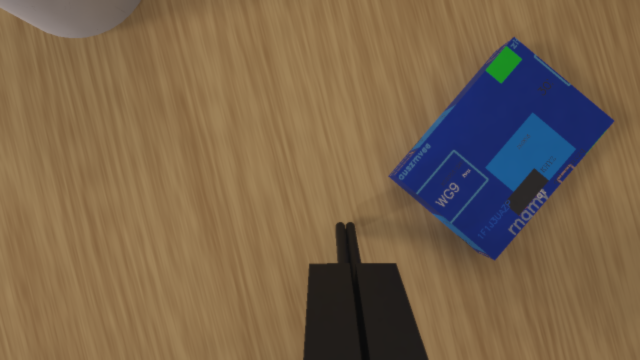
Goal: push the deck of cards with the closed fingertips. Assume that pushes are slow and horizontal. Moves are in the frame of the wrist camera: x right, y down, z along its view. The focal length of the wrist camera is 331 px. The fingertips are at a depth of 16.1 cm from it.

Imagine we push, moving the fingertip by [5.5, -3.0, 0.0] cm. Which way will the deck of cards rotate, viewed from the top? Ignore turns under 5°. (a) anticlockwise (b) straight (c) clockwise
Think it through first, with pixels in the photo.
The push goes from [344, 228] to [457, 167].
In the photo, it goes mostly right.
The center of mass is at [495, 150].
The push's line passes through the center of mass.
Pushing right, through the center of mass, slides it with almost no turn.
Answer: b
